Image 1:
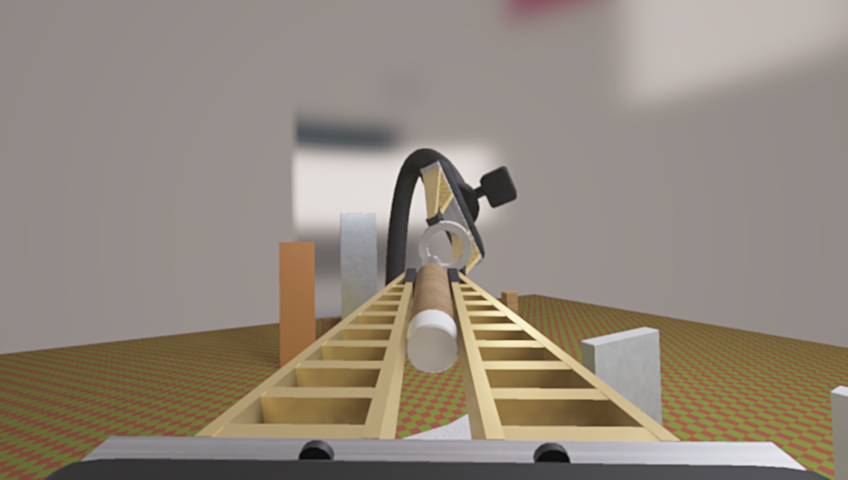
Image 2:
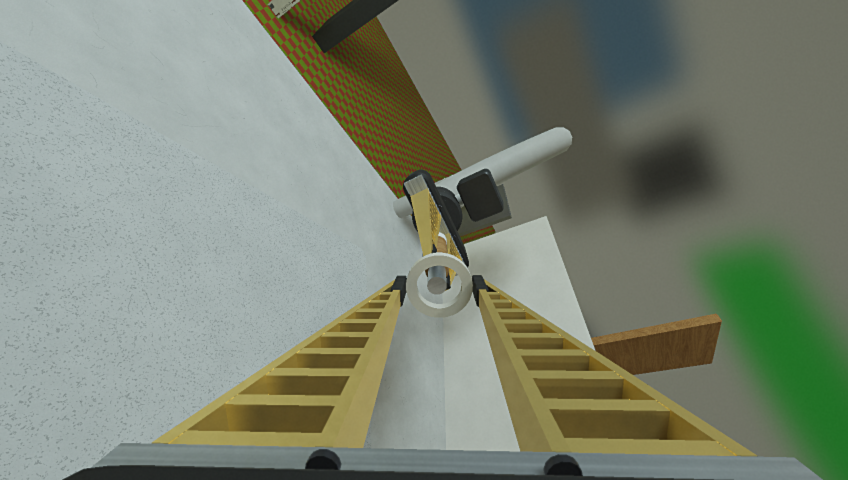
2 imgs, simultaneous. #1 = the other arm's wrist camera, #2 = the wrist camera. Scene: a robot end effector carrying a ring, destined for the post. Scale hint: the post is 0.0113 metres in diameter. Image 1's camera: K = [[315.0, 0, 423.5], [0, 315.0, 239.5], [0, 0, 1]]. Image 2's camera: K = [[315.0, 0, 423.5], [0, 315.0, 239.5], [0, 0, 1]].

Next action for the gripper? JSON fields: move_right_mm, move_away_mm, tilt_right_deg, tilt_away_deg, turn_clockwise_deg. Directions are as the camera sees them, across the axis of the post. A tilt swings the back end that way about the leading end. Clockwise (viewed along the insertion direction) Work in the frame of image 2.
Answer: {"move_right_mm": -1.2, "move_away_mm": 10.0, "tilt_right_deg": 0, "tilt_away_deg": 3, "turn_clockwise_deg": 0}
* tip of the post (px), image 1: (431, 265)
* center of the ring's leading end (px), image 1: (445, 248)
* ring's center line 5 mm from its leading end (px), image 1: (445, 246)
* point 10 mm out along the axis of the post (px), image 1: (431, 260)
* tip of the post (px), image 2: (436, 285)
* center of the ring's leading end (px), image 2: (439, 283)
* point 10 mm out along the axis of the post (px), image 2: (436, 293)
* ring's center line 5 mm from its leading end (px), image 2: (439, 287)
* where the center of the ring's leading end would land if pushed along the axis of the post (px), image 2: (439, 269)
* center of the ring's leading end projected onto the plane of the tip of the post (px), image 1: (446, 256)
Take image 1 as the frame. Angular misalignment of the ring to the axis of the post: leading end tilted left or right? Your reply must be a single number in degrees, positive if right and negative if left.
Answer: -3
